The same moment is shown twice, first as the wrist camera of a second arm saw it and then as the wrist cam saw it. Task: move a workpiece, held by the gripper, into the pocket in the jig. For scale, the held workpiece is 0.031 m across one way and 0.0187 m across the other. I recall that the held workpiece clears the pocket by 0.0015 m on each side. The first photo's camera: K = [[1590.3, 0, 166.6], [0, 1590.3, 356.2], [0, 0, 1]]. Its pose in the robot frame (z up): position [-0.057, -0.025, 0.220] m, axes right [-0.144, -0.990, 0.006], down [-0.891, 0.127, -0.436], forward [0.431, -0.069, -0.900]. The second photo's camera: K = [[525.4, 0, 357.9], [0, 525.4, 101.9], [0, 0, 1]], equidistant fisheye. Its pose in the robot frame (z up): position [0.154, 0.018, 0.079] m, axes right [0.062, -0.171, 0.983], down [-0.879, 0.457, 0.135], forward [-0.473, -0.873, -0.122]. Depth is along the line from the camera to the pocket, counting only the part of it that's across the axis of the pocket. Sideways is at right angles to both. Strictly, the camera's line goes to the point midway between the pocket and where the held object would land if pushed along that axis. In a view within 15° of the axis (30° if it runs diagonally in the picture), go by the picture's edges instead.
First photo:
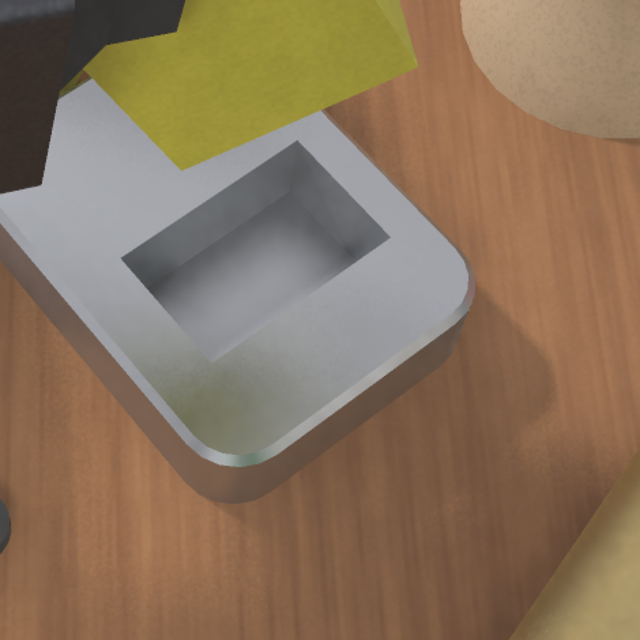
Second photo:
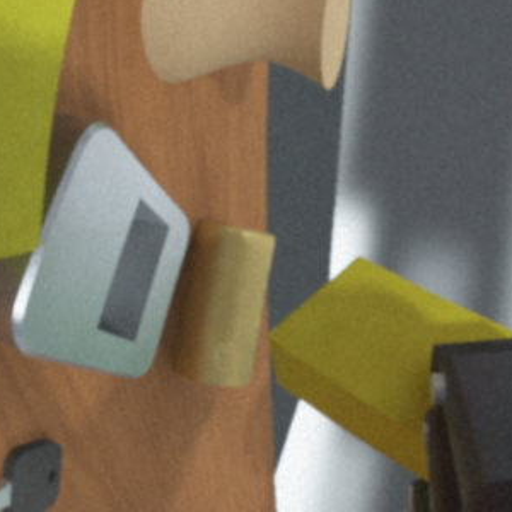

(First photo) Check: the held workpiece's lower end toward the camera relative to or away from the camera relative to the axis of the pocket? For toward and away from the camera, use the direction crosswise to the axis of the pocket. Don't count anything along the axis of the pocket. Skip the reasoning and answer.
Toward
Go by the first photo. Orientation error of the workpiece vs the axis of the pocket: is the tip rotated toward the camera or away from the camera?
Away
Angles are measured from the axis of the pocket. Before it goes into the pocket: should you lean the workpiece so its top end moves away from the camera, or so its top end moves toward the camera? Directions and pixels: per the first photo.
away
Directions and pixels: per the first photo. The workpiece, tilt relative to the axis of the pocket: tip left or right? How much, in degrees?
Right, 28 degrees
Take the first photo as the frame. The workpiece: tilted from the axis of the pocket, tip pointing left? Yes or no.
No
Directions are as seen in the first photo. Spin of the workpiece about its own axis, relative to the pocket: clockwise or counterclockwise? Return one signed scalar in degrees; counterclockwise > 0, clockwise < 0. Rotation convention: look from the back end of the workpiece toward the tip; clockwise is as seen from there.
-29
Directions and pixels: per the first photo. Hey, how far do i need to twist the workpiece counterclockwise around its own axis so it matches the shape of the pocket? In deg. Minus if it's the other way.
29
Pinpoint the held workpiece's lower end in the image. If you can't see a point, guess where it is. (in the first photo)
(285, 63)
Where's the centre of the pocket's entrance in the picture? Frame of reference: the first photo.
(256, 247)
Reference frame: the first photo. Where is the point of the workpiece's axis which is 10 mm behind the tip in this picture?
(250, 18)
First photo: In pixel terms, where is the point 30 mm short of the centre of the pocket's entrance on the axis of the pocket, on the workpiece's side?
(269, 133)
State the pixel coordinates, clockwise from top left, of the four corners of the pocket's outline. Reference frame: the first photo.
(120, 258), (297, 140), (391, 237), (211, 363)
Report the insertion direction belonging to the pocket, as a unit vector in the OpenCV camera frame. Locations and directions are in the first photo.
[-0.01, 0.44, 0.90]
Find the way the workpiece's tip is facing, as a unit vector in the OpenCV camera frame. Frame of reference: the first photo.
[0.47, 0.38, 0.80]
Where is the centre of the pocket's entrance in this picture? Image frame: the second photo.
(136, 273)
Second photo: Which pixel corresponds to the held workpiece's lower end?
(316, 318)
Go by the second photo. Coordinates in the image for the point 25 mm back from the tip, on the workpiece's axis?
(405, 371)
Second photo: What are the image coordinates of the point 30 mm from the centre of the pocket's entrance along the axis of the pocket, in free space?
(246, 302)
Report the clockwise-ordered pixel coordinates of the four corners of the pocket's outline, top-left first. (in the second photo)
(140, 196), (170, 227), (135, 342), (96, 329)
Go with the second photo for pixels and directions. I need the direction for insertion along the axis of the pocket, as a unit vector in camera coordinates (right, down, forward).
[-0.98, -0.14, 0.12]
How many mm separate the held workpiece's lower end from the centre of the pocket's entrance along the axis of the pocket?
46.7 mm
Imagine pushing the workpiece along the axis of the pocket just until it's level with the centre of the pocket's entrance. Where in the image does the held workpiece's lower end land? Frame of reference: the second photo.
(138, 274)
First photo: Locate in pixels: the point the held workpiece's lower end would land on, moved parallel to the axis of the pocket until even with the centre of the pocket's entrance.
(262, 254)
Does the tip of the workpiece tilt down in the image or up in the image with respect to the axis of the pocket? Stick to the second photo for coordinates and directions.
Up
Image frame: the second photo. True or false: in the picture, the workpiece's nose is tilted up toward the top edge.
True
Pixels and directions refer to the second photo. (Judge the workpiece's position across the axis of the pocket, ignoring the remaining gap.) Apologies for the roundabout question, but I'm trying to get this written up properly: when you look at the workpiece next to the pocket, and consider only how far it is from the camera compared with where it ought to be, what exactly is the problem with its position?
It's too far from the camera
